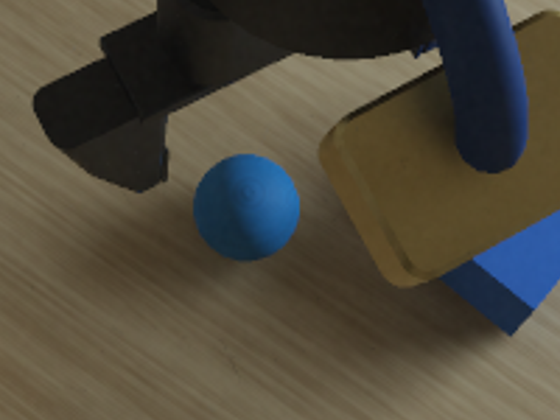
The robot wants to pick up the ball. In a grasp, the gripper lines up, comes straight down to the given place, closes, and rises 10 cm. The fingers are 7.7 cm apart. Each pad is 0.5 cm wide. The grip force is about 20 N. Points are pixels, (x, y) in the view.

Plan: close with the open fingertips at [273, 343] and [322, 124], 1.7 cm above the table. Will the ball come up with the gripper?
No.
